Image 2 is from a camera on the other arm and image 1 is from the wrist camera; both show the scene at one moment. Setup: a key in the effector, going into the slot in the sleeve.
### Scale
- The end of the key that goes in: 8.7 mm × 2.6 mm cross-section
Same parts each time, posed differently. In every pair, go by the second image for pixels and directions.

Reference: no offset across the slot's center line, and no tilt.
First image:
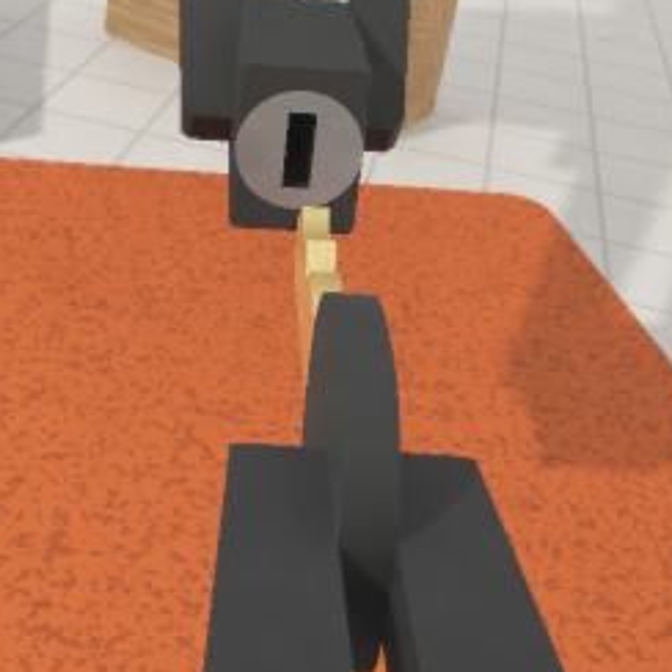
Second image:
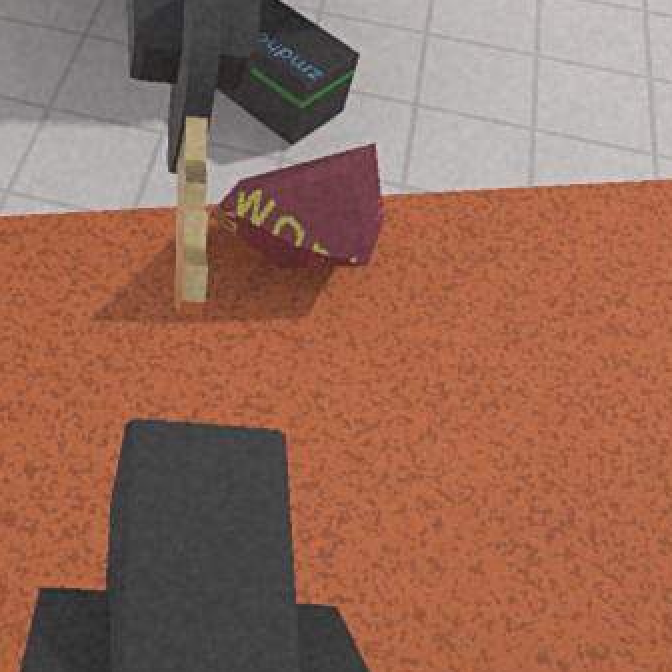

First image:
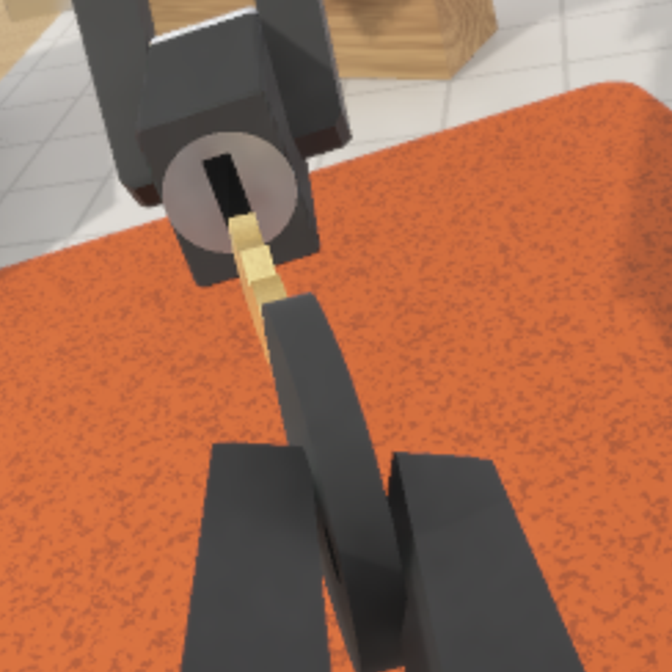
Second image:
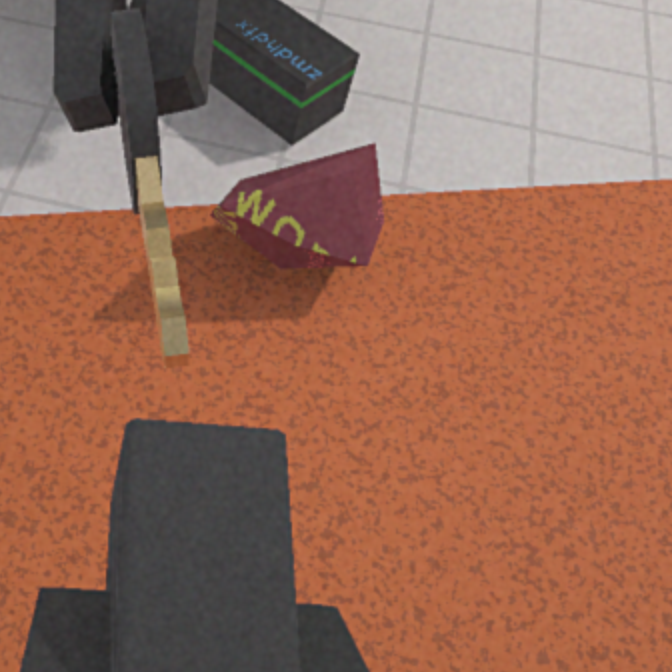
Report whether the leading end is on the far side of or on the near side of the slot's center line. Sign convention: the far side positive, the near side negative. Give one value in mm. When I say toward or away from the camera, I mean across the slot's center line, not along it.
-0.9

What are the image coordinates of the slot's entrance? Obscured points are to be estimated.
[190, 468]

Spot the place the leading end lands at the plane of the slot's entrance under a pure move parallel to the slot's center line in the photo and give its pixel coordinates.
[175, 464]

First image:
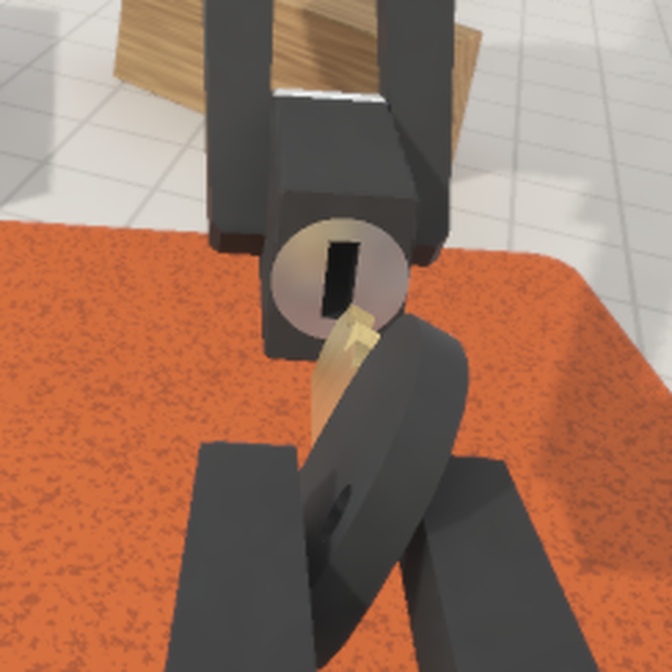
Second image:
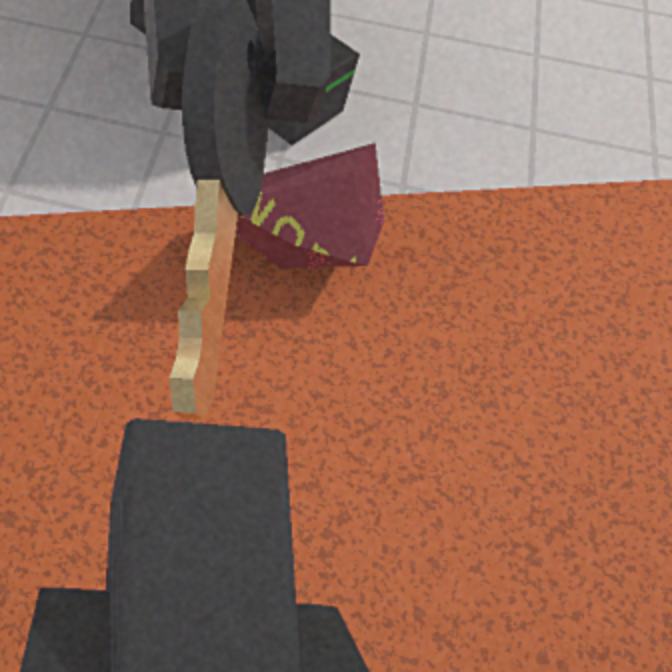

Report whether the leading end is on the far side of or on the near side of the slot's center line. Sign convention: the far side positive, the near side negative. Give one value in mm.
2.3

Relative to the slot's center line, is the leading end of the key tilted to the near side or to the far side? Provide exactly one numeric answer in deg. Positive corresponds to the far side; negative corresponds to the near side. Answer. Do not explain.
15

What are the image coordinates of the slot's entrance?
[190, 468]

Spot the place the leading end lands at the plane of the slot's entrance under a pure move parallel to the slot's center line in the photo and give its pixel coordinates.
[187, 478]
